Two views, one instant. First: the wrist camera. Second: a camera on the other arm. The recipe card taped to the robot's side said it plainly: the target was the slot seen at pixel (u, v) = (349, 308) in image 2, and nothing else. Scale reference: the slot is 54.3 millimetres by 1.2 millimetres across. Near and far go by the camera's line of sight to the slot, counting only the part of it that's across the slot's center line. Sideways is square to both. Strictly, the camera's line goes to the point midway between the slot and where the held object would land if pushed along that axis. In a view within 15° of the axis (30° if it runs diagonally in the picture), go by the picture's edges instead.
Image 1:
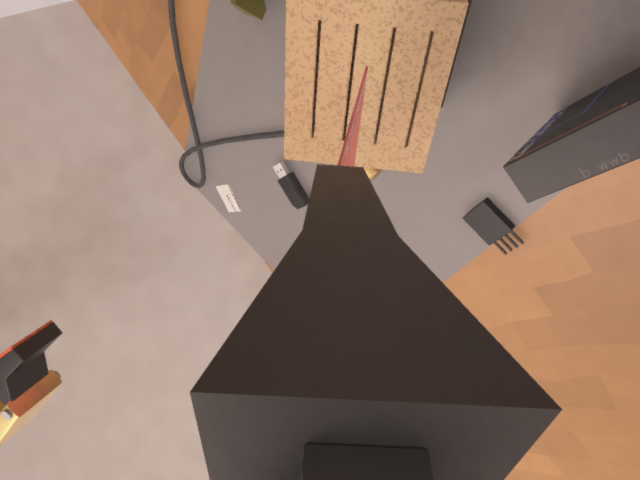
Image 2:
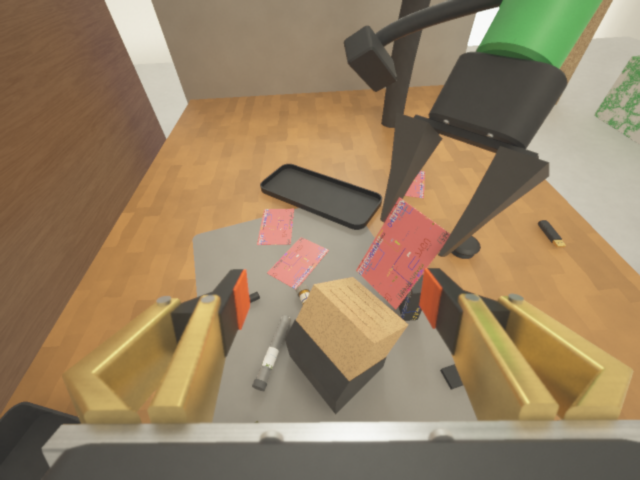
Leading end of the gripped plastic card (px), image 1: (358,127)
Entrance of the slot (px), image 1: (315,84)
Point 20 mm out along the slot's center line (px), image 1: (311,108)
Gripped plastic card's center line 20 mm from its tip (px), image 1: (350,158)
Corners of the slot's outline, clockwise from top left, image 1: (318,23), (321,23), (313,136), (311,136)
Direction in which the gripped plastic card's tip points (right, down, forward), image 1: [0.21, -0.74, 0.64]
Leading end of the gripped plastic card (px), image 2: (375,288)
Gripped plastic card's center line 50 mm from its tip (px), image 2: (401,248)
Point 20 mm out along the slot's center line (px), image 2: (358,291)
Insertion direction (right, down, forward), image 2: [-0.41, 0.84, 0.36]
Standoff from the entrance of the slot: 23.4 mm
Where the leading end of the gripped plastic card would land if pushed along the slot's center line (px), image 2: (363,307)
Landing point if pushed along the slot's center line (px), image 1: (360,98)
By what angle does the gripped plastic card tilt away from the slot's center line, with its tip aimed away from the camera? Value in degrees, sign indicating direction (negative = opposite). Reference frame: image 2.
8
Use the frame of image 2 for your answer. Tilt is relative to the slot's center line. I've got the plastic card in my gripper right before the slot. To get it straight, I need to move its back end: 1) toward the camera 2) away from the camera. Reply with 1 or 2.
2
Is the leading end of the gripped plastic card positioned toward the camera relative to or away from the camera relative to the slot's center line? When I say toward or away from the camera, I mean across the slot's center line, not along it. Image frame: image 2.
Away
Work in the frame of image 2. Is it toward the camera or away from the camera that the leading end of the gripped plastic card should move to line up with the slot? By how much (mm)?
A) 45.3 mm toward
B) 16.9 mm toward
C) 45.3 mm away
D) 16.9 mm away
B
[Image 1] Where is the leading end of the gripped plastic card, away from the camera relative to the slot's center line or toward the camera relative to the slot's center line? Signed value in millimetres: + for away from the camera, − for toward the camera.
4.0
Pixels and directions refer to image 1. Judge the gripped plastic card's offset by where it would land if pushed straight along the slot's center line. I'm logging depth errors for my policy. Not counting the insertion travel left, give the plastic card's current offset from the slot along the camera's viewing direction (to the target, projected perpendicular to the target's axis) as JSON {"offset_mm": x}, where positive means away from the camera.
{"offset_mm": 4.0}
